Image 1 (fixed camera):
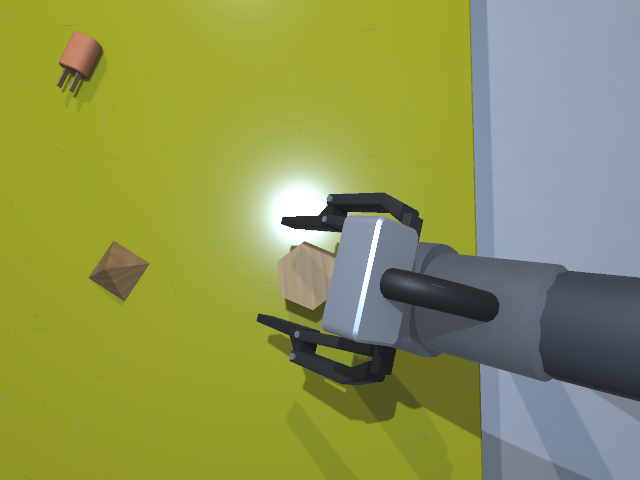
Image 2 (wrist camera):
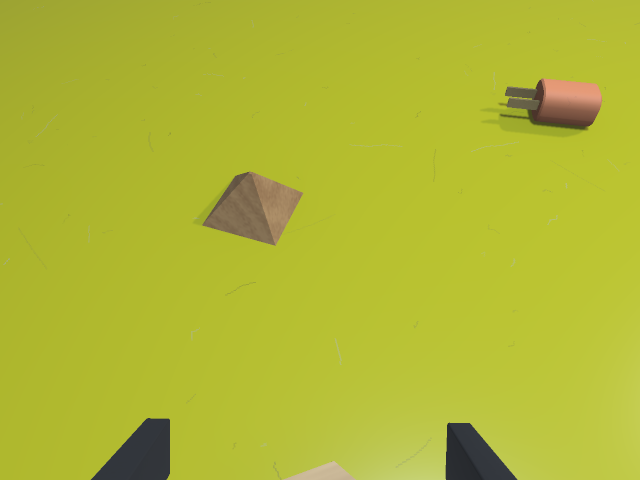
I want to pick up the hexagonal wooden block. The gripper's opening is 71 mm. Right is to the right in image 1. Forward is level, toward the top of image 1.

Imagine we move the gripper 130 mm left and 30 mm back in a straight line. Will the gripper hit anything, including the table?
No
